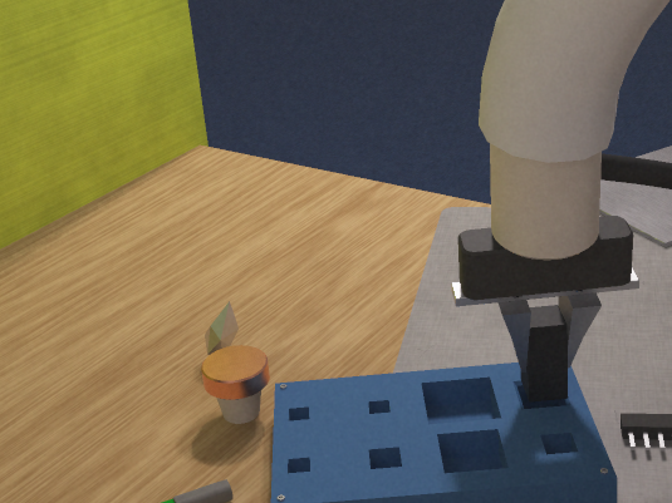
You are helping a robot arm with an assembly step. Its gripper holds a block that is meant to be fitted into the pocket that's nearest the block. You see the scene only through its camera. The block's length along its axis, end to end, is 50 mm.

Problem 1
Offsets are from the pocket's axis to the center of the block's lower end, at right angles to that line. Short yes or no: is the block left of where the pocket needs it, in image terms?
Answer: No
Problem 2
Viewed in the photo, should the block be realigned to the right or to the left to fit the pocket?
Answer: Left
